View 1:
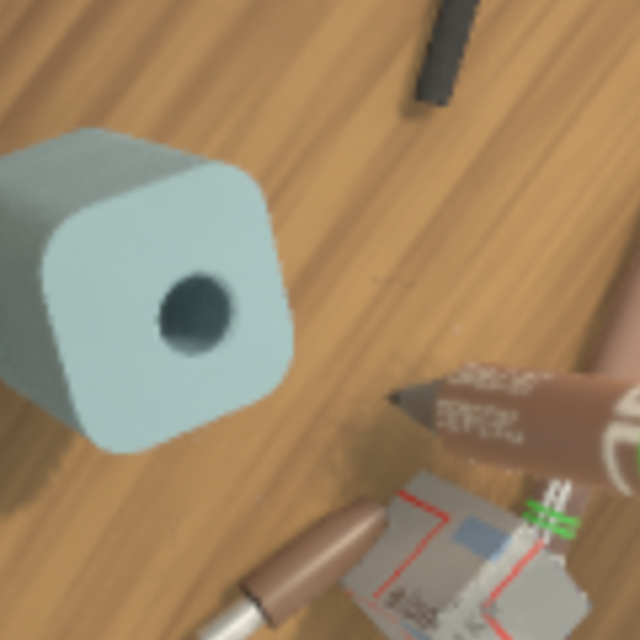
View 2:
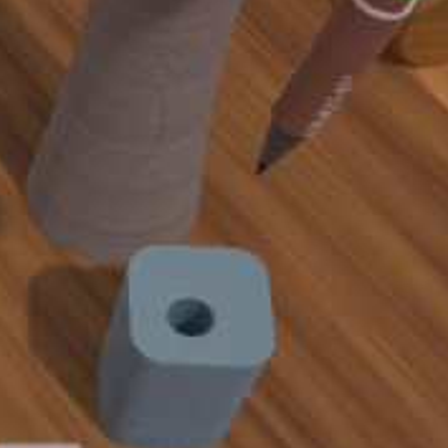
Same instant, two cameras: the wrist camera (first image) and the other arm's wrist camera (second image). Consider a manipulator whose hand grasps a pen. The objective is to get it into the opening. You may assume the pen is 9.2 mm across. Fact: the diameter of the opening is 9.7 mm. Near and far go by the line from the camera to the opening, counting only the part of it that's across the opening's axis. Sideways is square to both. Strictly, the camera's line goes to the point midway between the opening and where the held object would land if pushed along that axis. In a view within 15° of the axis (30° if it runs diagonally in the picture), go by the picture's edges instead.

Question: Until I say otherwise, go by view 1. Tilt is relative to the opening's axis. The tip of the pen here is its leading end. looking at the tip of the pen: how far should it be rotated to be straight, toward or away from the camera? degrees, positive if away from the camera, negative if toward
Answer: -3.6°
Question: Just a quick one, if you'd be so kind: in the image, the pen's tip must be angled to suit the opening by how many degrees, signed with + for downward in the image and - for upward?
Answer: -6.9°
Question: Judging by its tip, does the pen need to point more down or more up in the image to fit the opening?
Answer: up
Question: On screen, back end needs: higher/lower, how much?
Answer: Lower, 6.9°
